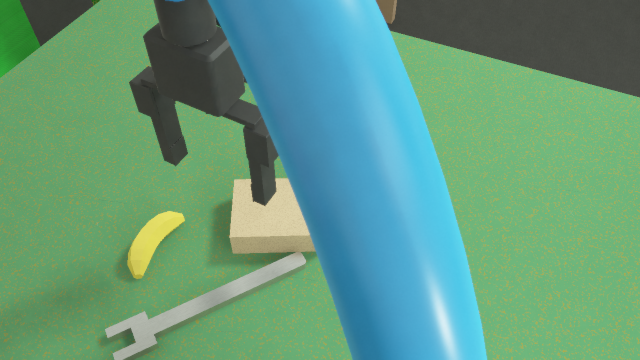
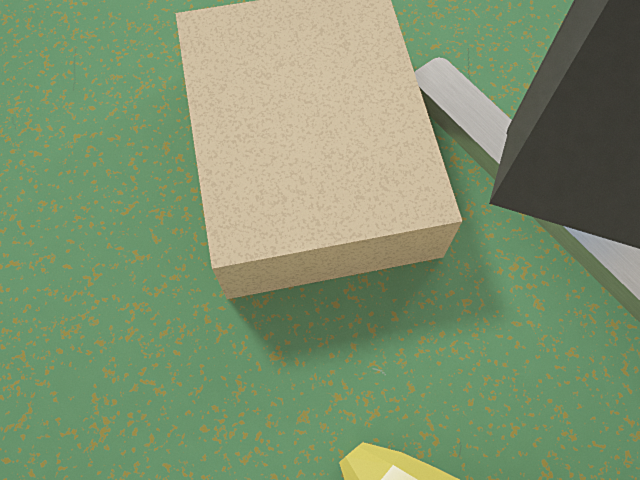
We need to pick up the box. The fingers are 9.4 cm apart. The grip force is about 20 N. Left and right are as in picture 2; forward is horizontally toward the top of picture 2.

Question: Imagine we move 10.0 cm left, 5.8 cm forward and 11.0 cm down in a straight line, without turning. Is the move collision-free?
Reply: Yes.
